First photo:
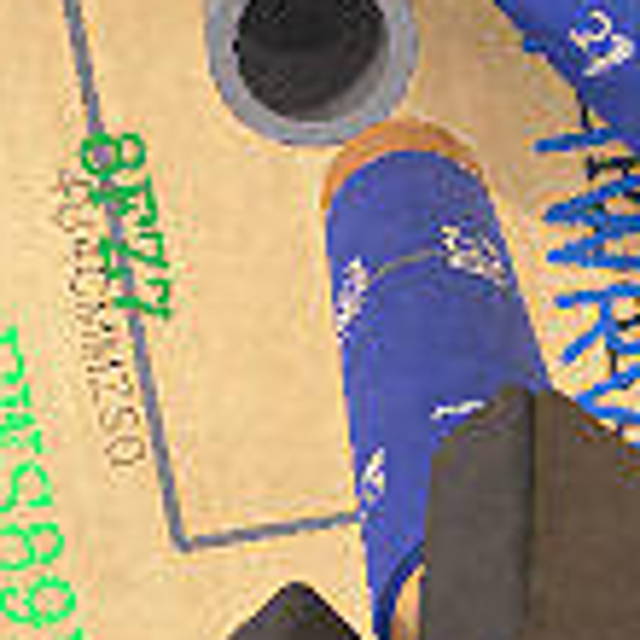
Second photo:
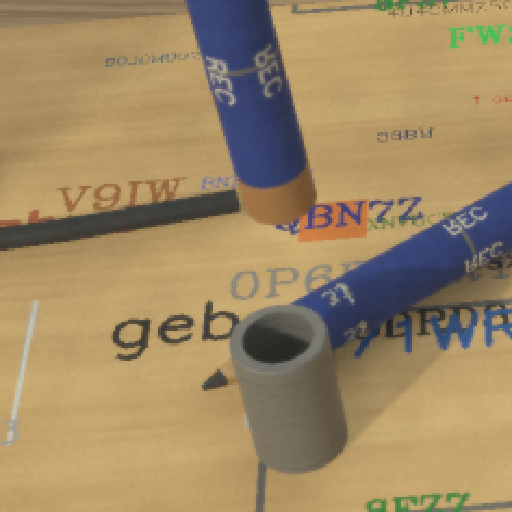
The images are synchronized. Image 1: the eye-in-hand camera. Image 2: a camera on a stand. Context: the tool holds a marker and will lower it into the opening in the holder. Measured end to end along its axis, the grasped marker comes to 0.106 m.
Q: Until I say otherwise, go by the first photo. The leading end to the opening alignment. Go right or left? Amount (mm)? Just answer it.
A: left, 4.3 mm
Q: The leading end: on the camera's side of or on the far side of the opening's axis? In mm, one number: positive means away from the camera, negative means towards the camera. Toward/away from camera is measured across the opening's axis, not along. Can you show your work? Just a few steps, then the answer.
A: The first photo: leading end at (403, 198), opening at (312, 46)
The second photo: leading end at (281, 203), opening at (278, 337)
Let g be the gap along the axis, d the offset away from the first photo's camera, and s the offset to the right in the first photo
s ≈ 4.3 mm
In the first photo it looks 13.8 mm out along the axis: 0.26 g + 0.97 d - 0.03 s = 13.8
In the second photo it looks 25.2 mm out along the axis: 0.71 g - 0.07 d + 0.7 s = 25.2
Solving: g = 31.8 mm, d = 5.8 mm
So: 5.8
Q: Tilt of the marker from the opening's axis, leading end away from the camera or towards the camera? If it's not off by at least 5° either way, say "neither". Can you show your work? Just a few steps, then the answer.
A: If it were straight, the marker would be seen about 18° from end-on
It's seen about 16° from end-on
Its tail end leans 18 - 16 = 2° towards the camera, so its leading end points away from the camera
So: neither
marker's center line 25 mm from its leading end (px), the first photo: (423, 288)
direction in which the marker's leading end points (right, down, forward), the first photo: [-0.10, -0.40, 0.91]
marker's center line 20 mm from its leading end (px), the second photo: (260, 126)
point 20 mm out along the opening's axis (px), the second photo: (261, 266)
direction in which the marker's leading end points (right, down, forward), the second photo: [0.07, 0.71, 0.70]
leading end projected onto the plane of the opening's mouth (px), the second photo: (306, 318)
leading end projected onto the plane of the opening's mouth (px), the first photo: (372, 96)
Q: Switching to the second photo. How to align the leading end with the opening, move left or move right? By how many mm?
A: left, 6.4 mm
